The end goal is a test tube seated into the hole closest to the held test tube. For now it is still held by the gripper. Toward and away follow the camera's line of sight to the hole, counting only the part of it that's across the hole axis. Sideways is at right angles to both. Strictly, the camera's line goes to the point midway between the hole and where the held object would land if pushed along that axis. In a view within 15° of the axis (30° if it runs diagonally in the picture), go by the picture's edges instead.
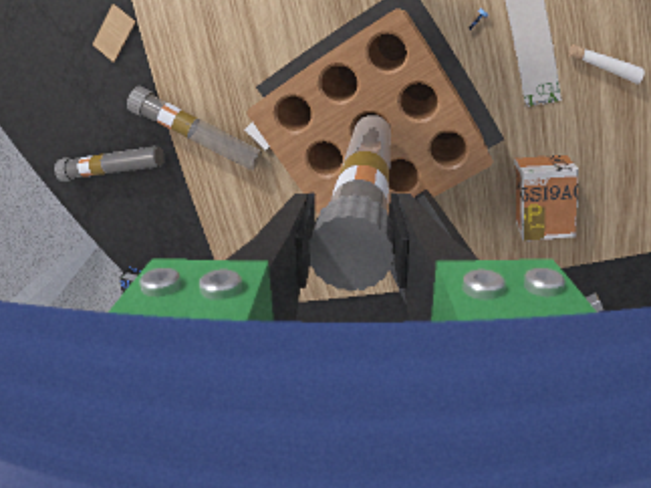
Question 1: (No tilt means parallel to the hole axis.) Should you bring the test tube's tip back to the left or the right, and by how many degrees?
The right, 3°

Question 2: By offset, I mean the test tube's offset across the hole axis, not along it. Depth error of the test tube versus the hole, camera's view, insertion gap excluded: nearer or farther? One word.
nearer

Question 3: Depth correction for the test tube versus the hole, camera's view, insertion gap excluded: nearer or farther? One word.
farther
